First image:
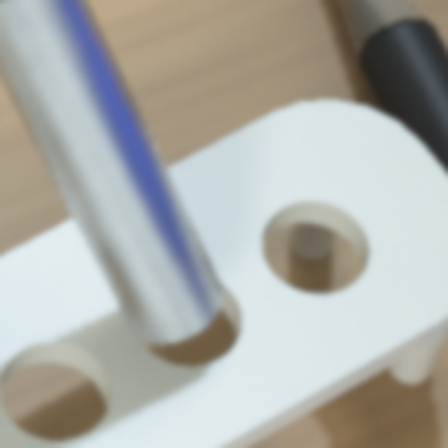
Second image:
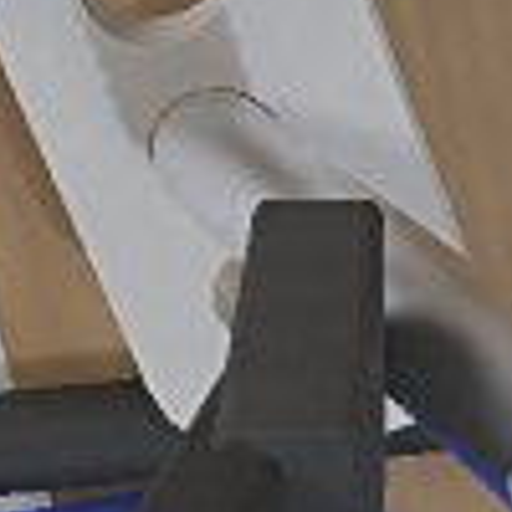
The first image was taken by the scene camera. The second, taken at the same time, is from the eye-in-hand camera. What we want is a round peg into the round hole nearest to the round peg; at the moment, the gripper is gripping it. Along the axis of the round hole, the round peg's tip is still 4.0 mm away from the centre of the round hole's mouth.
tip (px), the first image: (174, 302)
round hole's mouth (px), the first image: (187, 317)
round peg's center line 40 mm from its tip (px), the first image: (39, 31)
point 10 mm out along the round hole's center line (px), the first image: (200, 267)
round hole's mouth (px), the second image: (216, 145)
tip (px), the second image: (214, 153)
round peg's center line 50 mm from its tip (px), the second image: (408, 311)
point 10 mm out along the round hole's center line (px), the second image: (214, 215)
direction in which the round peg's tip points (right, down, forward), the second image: [-0.35, -0.17, 0.92]
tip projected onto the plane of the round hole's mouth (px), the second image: (215, 125)
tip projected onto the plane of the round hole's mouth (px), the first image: (169, 322)

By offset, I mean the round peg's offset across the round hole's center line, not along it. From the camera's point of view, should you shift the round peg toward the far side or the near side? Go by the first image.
The far side

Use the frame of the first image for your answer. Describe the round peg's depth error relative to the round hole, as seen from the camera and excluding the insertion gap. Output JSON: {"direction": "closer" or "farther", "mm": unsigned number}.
{"direction": "closer", "mm": 1}

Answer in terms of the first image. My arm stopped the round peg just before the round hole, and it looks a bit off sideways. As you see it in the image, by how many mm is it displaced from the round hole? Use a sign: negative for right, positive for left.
+2 mm

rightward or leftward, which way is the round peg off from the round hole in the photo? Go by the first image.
leftward

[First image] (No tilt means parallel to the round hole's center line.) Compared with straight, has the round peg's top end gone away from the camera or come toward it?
Away

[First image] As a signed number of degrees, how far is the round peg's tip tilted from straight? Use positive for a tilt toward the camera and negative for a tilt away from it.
+4°

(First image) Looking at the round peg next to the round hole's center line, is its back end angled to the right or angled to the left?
left

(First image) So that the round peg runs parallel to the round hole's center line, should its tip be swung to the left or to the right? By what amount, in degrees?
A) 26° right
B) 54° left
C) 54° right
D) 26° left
D

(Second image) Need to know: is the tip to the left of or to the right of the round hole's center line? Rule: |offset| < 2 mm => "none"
none
